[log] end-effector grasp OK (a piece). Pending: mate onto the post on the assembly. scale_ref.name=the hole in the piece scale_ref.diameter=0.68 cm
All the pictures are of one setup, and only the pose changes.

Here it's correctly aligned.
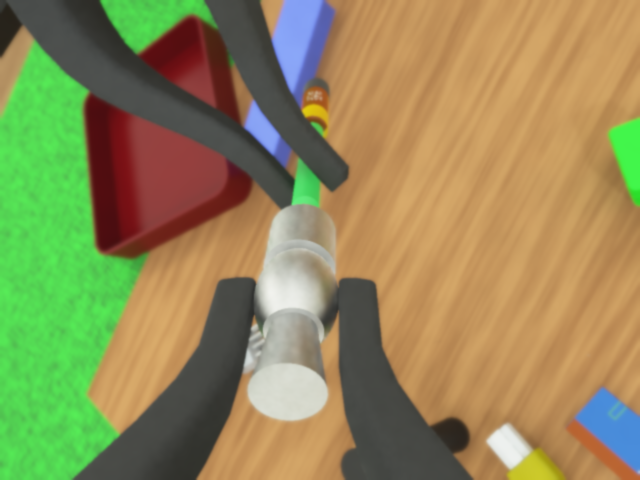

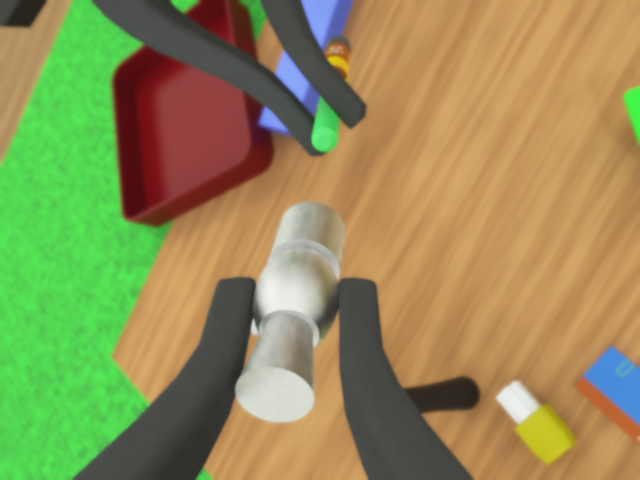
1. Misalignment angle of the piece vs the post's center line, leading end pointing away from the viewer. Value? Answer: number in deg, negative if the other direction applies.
-1
